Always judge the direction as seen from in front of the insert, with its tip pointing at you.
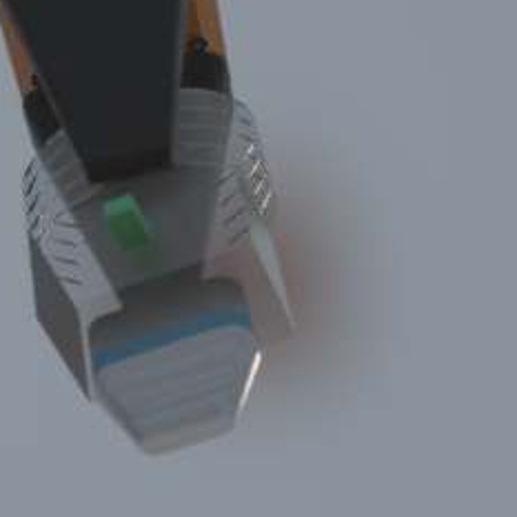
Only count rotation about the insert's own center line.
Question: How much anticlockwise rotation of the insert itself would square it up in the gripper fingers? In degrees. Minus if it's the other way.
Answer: -11

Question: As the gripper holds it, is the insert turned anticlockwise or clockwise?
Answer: anticlockwise
